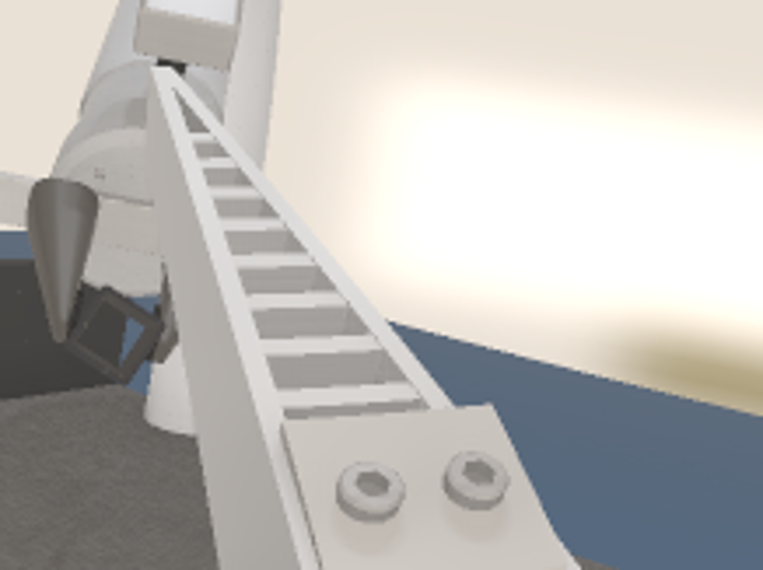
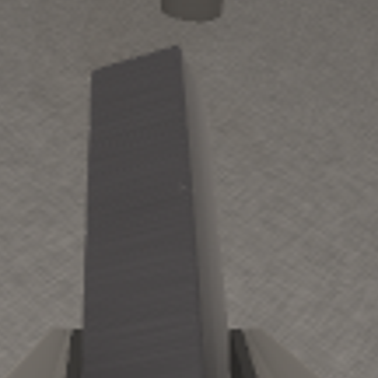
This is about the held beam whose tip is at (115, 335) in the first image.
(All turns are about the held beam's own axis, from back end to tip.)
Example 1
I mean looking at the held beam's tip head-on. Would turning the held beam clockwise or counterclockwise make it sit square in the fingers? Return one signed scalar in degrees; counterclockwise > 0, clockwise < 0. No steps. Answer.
+22

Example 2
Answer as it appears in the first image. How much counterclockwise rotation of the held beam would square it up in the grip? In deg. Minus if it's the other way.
+22

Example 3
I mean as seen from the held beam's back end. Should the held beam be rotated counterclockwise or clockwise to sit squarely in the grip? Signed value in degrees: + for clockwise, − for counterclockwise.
+22

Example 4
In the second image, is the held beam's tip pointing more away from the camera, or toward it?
away

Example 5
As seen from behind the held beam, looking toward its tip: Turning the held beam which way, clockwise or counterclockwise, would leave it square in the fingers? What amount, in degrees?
clockwise, 22°
